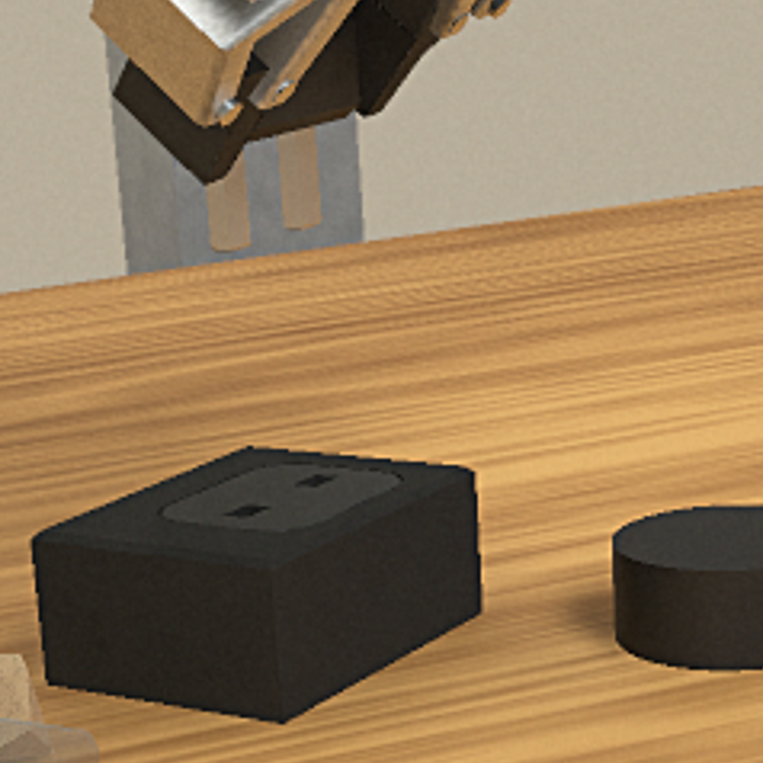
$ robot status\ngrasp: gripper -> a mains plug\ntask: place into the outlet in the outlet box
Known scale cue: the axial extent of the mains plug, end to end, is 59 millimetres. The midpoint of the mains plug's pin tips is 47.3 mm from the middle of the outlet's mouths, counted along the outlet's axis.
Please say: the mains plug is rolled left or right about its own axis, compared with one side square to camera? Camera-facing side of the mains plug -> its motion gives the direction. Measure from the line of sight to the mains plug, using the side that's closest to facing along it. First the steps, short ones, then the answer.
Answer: Across its leading end, its midline runs from [258, 237] to [277, 238]
Square to the camera, that would run from [256, 238] to [279, 236]
So it's rolled about 36° left
Final answer: Left

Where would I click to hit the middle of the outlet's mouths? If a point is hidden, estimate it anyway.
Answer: [281, 495]

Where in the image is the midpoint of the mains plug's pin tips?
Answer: [267, 237]

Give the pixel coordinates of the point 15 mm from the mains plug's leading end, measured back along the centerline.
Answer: [261, 152]

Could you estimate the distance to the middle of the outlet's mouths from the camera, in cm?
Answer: 47.1 cm

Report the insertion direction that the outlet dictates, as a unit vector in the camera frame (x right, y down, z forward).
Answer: [0.08, 0.94, 0.32]

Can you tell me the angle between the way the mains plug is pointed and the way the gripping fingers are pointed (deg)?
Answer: 42°

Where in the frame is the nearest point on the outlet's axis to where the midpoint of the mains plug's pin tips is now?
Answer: [261, 237]

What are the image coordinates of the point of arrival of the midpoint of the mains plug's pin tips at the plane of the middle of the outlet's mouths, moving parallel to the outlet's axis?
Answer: [287, 496]
